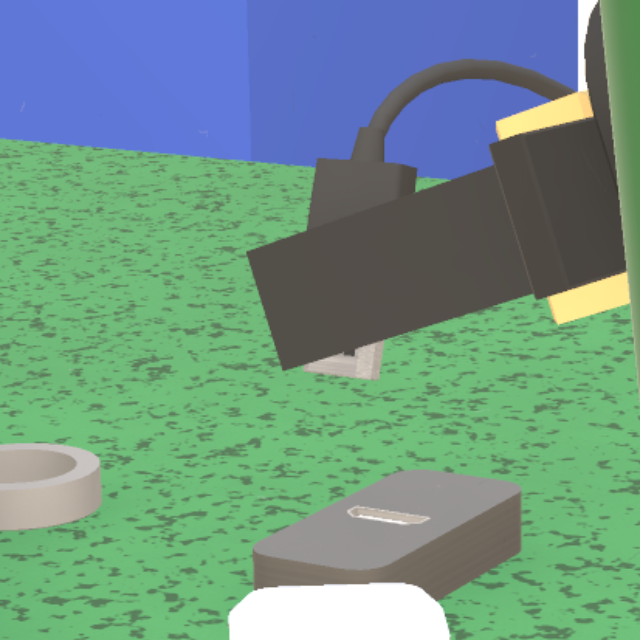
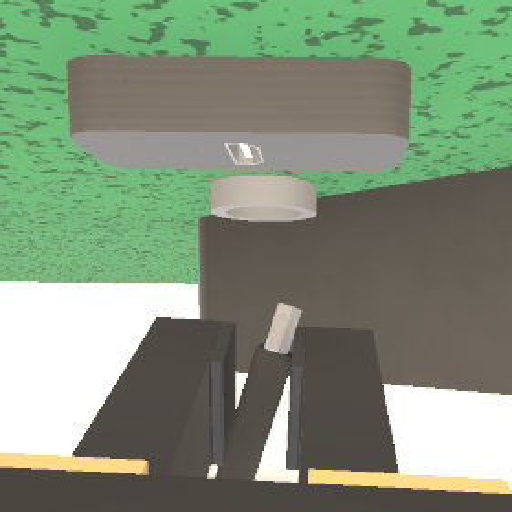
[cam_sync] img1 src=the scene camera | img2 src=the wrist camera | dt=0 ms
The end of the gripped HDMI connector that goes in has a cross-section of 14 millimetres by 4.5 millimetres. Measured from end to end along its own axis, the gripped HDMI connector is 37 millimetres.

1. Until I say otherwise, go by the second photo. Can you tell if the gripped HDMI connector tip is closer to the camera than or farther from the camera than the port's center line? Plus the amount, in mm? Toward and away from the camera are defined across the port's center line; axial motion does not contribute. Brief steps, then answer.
The second photo: tip at (291, 306), port at (246, 154)
The first photo: tip at (337, 375), port at (385, 516)
Let g be the gap along the axis, d the offset away from the second photo's camera, and s the offset to the right in the second photo
s ≈ 8.5 mm
In the second photo it looks 27.4 mm out along the axis: 0.97 g + 0.23 d - 0.01 s = 27.4
In the first photo it looks -7.9 mm across the axis (right is positive): -0.82 d - 0.58 s = -7.9
Solving: g = 27.5 mm, d = 3.6 mm
=> 3.6 mm farther
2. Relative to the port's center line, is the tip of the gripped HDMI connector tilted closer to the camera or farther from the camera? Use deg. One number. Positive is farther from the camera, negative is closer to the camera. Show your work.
If it were straight, the gripped HDMI connector would be seen about 89° from end-on
It's seen about 90° from end-on
Its tail end leans 90 - 89 = 1° farther from the camera, so its tip points closer to the camera
=> -1
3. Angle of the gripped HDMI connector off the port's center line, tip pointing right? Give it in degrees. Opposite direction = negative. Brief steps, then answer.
Tip at (291, 306)
30 mm back along its center line: (245, 448)
If it were straight, that would be at (290, 456)
The difference has a component of 45.4 px left
At about 4.93 px/mm, that's 45.4 / 4.93 = 9.2 mm
Its tail end leans asin(9.2 / 30) = 18° that way, so its tip points right
=> 18
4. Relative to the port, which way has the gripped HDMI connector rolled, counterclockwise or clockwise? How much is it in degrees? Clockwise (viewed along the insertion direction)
2° clockwise
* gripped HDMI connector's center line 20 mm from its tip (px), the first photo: (353, 261)
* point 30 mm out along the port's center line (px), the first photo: (383, 353)
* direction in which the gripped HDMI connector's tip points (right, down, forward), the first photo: [-0.13, 0.99, 0.06]
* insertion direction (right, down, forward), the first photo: [0.05, 0.95, 0.31]
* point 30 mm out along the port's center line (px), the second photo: (247, 319)
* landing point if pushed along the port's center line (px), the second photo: (291, 160)
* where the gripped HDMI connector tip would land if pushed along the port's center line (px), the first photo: (340, 525)
